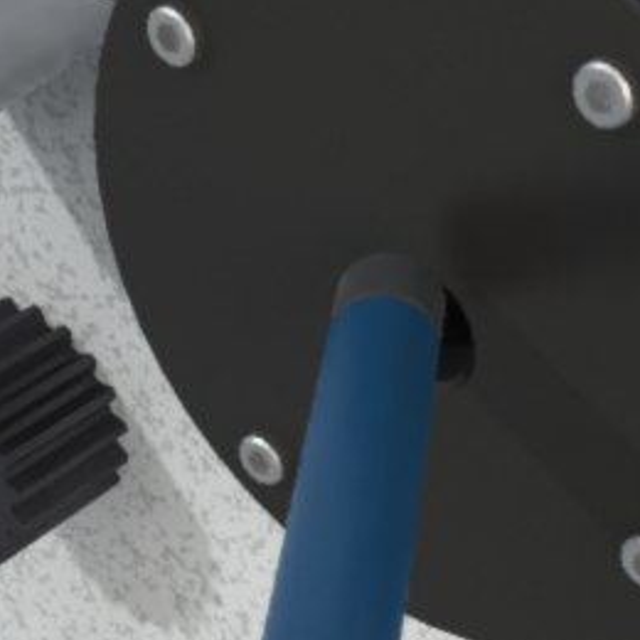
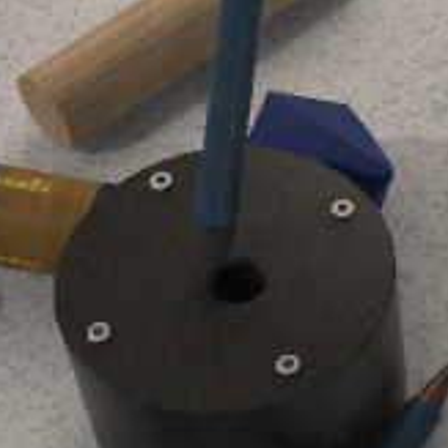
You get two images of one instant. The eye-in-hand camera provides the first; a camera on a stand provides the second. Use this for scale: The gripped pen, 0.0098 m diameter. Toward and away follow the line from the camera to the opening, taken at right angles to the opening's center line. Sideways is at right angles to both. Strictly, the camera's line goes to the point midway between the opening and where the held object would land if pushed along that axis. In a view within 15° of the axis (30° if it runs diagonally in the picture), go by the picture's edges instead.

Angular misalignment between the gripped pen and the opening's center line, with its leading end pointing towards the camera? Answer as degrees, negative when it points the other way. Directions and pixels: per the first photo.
-24
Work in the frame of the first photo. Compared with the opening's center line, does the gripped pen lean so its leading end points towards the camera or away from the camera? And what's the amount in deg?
Away, 24 degrees
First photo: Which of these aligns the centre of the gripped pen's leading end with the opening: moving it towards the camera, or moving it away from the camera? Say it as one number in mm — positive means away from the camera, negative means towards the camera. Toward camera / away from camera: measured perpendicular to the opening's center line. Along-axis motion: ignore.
6
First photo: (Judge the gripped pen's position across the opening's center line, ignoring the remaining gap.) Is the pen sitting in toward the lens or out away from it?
in
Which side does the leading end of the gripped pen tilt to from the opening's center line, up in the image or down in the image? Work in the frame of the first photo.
Up
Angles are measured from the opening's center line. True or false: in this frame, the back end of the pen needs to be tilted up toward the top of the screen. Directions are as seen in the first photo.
True
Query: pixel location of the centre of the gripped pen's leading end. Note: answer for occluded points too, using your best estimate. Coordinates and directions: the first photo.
(392, 293)
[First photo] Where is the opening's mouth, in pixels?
(412, 329)
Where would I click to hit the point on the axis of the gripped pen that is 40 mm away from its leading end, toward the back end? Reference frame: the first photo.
(345, 563)
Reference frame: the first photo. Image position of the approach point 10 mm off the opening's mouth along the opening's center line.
(347, 375)
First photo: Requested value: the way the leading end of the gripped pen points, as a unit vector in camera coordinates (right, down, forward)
[-0.01, -0.59, 0.81]
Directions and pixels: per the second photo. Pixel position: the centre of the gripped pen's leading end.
(211, 254)
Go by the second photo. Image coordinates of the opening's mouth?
(237, 280)
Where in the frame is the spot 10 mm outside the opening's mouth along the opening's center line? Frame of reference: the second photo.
(232, 253)
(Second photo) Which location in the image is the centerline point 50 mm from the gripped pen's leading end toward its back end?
(236, 48)
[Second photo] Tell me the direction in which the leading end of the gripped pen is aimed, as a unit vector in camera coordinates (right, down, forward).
[-0.15, 0.87, 0.47]
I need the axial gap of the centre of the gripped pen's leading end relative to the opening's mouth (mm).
5 mm
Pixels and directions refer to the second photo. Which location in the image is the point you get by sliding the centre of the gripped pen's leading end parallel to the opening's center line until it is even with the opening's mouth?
(214, 267)
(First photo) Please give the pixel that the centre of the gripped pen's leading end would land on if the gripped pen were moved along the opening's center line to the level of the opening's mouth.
(425, 271)
